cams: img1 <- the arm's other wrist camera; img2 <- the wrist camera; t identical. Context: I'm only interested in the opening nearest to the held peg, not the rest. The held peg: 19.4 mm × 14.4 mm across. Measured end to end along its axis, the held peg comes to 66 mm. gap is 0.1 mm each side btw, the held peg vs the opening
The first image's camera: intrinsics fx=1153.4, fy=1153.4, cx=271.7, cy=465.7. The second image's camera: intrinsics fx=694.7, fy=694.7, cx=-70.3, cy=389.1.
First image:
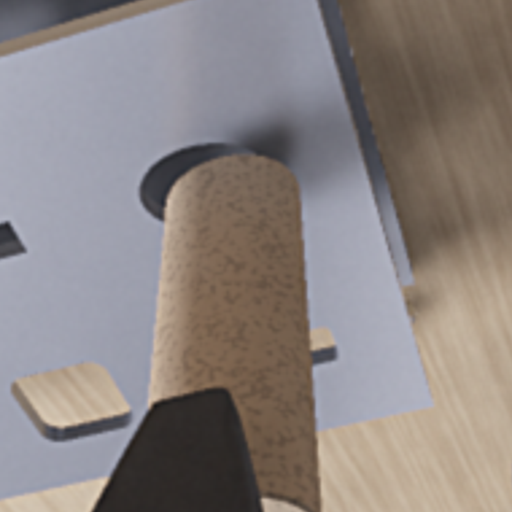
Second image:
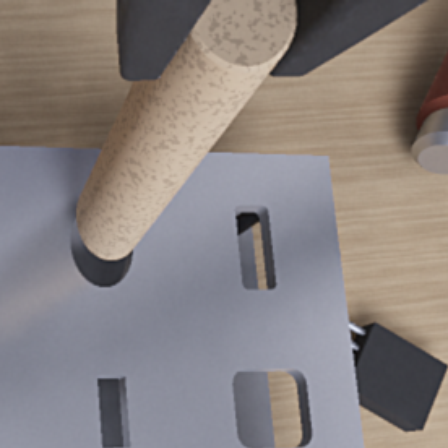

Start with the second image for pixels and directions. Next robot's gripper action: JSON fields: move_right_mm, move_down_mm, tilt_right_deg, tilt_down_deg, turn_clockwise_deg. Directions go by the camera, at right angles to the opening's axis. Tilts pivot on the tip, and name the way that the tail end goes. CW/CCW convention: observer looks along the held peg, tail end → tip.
{"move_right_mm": 0.1, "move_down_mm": 4.4, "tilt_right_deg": 7, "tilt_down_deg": 1, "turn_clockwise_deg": -1}

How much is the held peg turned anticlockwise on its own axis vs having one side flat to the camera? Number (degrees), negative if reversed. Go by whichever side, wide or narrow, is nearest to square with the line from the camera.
33
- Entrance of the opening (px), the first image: [204, 187]
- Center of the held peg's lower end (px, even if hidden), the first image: [233, 200]
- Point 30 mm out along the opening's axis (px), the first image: [202, 332]
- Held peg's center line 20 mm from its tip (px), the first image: [232, 281]
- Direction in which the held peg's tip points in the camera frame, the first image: [-0.02, -0.69, 0.72]
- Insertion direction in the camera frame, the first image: [-0.03, -0.78, 0.63]
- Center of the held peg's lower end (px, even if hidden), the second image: [108, 218]
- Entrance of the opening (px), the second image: [101, 245]
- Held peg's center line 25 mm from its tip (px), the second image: [142, 162]
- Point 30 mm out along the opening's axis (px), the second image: [162, 187]
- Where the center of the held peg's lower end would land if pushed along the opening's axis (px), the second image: [100, 226]
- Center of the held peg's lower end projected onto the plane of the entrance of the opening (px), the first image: [232, 179]
